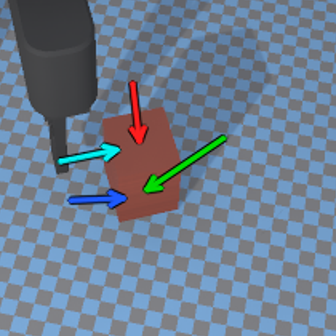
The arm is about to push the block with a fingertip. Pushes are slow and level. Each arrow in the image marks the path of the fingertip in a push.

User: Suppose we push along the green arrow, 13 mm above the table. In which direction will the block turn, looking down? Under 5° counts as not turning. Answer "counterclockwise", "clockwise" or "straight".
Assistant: clockwise
